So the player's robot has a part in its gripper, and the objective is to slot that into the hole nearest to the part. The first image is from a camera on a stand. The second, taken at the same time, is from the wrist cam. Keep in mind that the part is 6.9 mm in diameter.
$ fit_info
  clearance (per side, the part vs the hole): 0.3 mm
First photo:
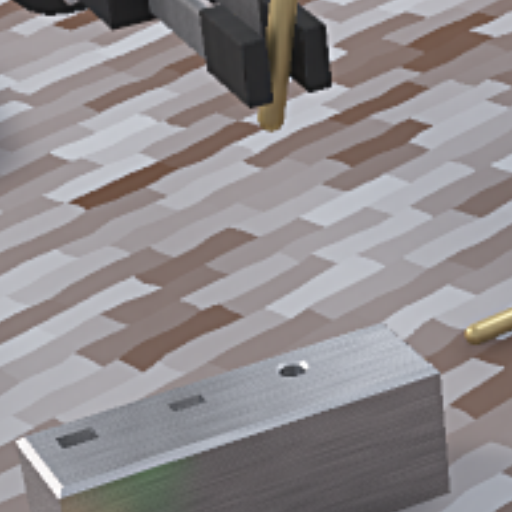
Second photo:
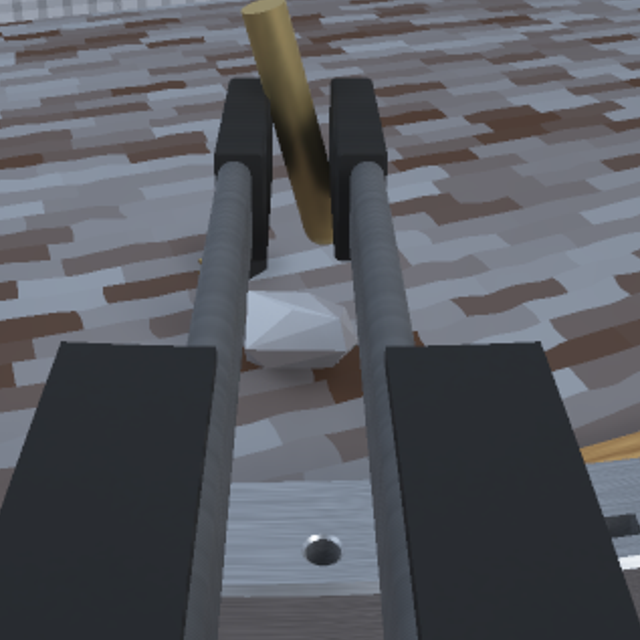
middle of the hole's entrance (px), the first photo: (292, 368)
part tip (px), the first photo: (269, 131)
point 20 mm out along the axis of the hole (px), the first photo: (284, 304)
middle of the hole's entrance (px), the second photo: (323, 549)
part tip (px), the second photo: (328, 241)
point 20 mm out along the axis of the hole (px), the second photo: (324, 484)
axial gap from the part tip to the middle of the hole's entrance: 7.20 cm
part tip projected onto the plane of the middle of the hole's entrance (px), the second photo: (323, 531)
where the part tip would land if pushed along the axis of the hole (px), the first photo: (299, 377)
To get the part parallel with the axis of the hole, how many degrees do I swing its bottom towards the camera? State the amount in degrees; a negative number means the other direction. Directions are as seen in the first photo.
-6
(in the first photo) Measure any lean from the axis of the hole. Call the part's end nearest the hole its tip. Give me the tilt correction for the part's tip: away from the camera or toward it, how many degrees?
Away from the camera, 6°
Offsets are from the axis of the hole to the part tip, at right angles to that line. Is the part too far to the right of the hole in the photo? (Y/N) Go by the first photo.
Y
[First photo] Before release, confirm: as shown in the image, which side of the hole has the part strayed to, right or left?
Right
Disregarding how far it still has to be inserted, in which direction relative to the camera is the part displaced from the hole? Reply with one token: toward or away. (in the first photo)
toward
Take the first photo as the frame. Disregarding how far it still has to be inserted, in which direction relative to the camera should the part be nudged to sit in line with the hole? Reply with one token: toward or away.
away
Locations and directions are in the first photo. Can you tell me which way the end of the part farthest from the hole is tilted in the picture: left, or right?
Right
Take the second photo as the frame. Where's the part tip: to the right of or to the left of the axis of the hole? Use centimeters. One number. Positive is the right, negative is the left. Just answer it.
-0.01
